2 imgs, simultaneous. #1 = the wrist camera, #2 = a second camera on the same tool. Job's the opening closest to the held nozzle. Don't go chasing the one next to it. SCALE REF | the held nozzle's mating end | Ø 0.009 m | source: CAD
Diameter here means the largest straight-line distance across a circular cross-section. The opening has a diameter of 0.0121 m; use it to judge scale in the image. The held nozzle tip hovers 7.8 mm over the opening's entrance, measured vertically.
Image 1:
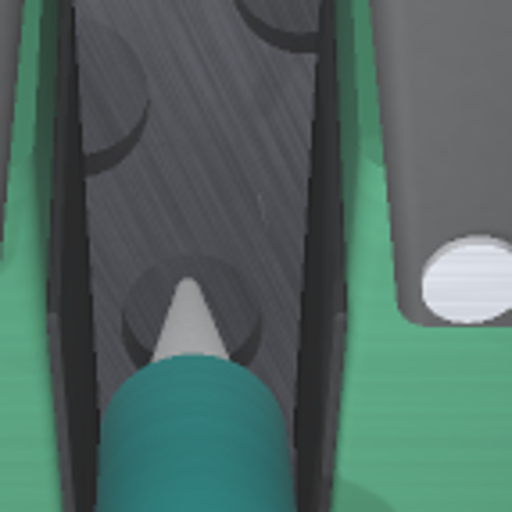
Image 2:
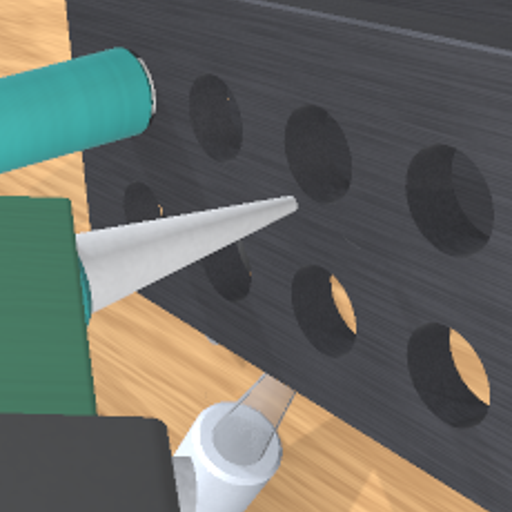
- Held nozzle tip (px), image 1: (187, 290)
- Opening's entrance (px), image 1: (192, 325)
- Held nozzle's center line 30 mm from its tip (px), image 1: (193, 447)
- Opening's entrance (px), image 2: (317, 154)
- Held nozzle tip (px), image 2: (292, 203)
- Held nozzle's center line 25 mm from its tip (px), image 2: (97, 268)
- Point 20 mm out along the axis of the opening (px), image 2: (171, 199)
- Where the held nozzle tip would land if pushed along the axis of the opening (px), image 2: (348, 185)
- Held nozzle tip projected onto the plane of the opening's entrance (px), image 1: (188, 256)
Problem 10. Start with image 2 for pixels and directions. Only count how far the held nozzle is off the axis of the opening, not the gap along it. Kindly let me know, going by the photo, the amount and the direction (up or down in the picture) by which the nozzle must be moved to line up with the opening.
Up, 4.5 mm
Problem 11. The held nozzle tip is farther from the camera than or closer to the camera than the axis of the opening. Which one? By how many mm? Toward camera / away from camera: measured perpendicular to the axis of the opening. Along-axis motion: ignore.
Closer, 3.8 mm
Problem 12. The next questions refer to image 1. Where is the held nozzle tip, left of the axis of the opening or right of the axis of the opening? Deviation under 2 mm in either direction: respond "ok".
ok
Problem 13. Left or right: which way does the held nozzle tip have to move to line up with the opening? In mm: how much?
Right, 0.4 mm
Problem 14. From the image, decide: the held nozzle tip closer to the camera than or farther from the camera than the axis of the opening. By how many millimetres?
Closer, 5.8 mm
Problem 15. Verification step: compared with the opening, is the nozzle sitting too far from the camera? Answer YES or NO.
NO
